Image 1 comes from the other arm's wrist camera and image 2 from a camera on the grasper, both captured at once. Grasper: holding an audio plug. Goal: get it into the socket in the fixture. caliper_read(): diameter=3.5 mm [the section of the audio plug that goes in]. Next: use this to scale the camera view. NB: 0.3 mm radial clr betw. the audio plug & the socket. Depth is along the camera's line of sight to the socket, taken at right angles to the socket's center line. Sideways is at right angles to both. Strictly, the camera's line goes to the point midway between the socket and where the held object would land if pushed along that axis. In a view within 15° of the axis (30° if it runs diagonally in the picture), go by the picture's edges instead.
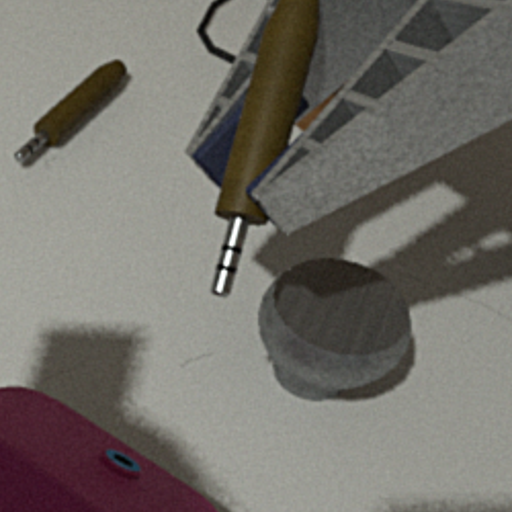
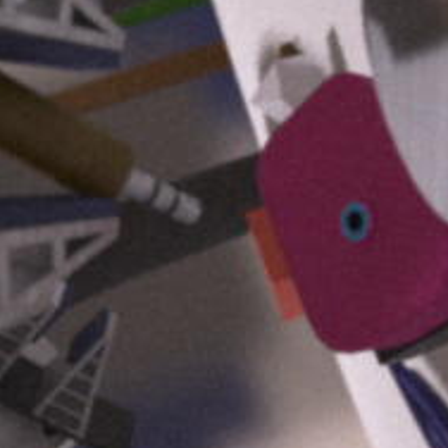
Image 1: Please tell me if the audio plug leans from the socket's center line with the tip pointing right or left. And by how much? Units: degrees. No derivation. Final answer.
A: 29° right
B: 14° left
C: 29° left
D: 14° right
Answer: D

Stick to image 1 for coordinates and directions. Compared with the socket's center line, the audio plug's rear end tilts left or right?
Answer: left

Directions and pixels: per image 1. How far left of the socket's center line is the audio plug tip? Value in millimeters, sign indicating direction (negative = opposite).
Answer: -1

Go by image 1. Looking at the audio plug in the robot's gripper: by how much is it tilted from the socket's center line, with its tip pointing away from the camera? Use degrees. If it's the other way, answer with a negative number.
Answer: -13

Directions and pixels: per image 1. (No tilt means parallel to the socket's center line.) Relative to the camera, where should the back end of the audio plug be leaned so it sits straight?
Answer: Toward the camera
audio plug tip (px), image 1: (219, 295)
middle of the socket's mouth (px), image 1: (123, 460)
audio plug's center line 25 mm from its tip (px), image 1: (257, 157)
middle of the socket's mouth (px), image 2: (354, 221)
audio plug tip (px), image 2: (195, 214)
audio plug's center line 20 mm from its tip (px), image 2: (78, 154)
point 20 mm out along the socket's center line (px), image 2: (270, 218)
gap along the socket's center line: 35 mm
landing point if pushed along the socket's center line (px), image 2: (358, 221)
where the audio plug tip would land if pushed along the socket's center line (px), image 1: (126, 461)
